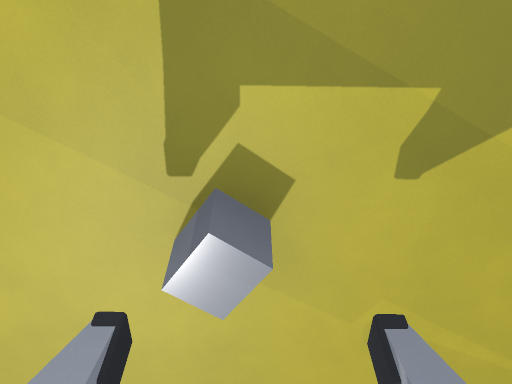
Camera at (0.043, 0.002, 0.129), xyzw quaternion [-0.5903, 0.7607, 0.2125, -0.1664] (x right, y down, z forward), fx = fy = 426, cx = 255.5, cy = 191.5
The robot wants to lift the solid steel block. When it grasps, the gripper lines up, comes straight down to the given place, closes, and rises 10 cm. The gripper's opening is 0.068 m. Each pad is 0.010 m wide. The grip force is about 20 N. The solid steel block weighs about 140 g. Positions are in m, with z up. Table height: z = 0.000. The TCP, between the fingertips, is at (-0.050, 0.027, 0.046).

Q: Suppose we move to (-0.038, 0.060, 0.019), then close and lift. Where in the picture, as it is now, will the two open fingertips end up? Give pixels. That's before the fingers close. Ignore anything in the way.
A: (43, 257) and (248, 260)

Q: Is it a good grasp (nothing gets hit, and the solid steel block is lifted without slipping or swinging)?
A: No.
